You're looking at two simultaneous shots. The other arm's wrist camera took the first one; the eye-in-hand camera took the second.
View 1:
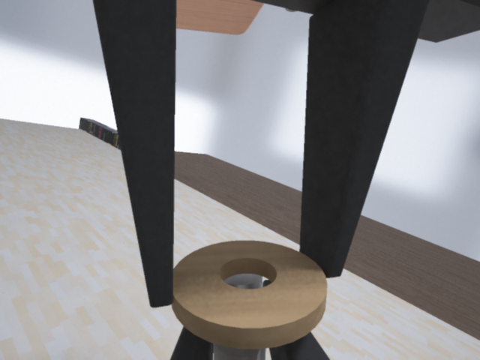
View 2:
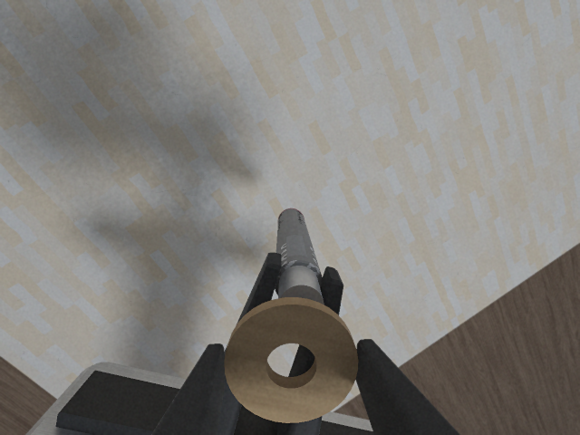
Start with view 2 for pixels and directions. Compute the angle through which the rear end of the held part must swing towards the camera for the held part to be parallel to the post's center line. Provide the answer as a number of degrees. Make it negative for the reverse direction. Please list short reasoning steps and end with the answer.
Leading end at (291, 355)
10 mm back along its center line: (292, 380)
If it were straight, that would be at (292, 380)
The difference has a component of 0.0 px further from the camera
At about 3.43 px/mm, that's 0.0 / 3.43 = 0.0 mm
Its rear end leans asin(0.0 / 10) = 0° that way
Answer: 0

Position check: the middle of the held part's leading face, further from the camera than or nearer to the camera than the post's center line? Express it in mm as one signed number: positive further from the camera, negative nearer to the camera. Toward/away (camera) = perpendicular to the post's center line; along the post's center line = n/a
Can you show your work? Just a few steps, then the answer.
View 2: leading end at (291, 355), post at (301, 306)
View 1: leading end at (247, 289), post at (240, 272)
Let g be the gap along the axis, d the offset away from view 2's camera, and s the offset to the right in view 2
s ≈ -3.9 mm
In view 2 it looks 13.1 mm out along the axis: 0.46 g + 0.89 d + 0.04 s = 13.1
In view 1 it looks -3.9 mm out along the axis: 0.86 g - 0.46 d + 0.21 s = -3.9
Solving: g = 3.4 mm, d = 13.1 mm
Answer: 13.1

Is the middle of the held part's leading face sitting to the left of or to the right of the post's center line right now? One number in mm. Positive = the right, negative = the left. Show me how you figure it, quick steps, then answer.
Leading end at (291, 355), post at (301, 306)
Gap along the axis ≈ 3.5 mm
Pushed straight on, it lands at (290, 348)
Its miss has a component of 13.4 px to the left
Scale that way ≈ 3.43 px/mm
Offset = 13.4 / 3.43 = 3.9 mm
Answer: -3.9
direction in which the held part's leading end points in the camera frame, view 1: [-0.01, 0.98, 0.20]
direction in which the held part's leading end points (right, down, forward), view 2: [-0.02, -0.21, 0.98]
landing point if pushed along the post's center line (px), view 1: (247, 301)
